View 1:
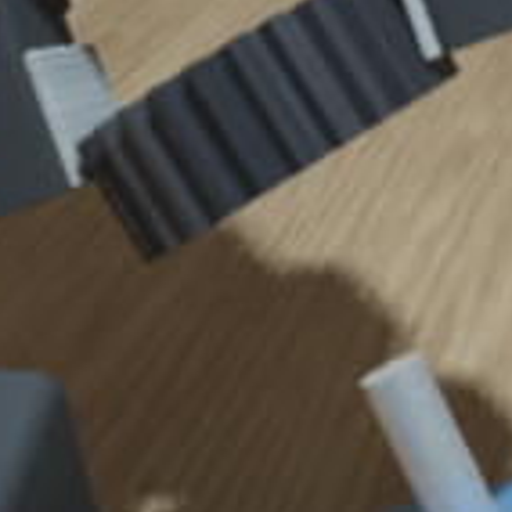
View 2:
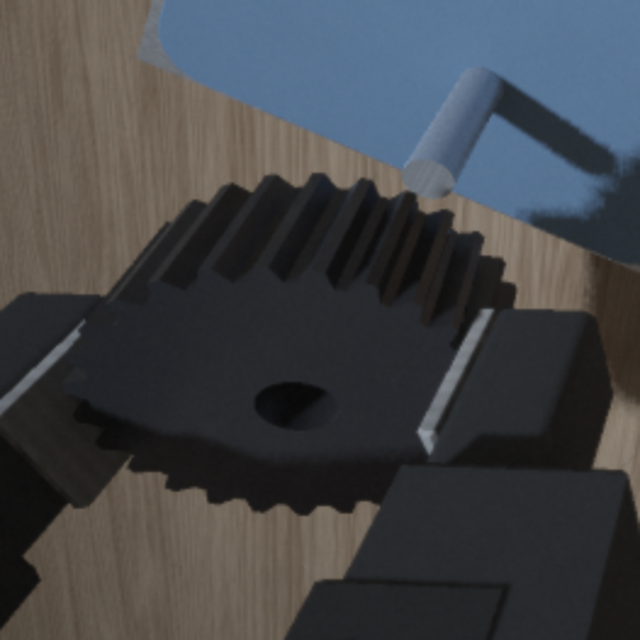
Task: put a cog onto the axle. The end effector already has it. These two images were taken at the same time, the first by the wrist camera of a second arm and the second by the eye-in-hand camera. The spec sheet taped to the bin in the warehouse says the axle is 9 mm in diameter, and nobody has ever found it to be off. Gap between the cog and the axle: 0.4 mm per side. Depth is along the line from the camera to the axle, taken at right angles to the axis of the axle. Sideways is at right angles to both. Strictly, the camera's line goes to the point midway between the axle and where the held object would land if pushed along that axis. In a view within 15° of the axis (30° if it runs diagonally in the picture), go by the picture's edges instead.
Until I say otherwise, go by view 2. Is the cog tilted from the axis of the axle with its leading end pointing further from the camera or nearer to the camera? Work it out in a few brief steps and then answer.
Leading end at (344, 305)
10 mm back along its center line: (319, 358)
If it were straight, that would be at (312, 359)
The difference has a component of 3.1 px nearer to the camera
At about 4.67 px/mm, that's 3.1 / 4.67 = 0.7 mm
Its rear end leans asin(0.7 / 10) = 4° that way, so its leading end points further from the camera
Final answer: further

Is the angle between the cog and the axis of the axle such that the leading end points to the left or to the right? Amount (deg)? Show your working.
Leading end at (344, 305)
10 mm back along its center line: (319, 358)
If it were straight, that would be at (312, 359)
The difference has a component of 6.0 px to the right
At about 8.0 px/mm, that's 6.0 / 8.0 = 0.8 mm
Its rear end leans asin(0.8 / 10) = 5° that way, so its leading end points to the left
Final answer: left, 5 degrees

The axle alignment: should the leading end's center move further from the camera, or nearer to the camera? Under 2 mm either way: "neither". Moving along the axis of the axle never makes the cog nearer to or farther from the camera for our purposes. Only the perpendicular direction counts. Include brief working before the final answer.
View 2: leading end at (344, 305), axle at (428, 179)
View 1: leading end at (307, 166), axle at (390, 368)
Let g be the gap along the axis, d the offset away from view 2's camera, and s the offset to the right in view 2
s ≈ -1.5 mm
In view 2 it looks 21.4 mm out along the axis: 0.68 g + 0.73 d = 21.4
In view 1 it looks 29.4 mm out along the axis: 0.98 g + 0.11 d + 0.14 s = 29.4
Solving: g = 30.1 mm, d = 1.3 mm
Final answer: neither
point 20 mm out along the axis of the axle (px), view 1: (326, 237)
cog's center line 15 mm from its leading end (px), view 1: (249, 72)
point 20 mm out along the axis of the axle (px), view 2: (384, 257)
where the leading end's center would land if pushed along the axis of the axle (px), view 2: (417, 180)
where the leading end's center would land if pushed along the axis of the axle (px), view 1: (403, 362)
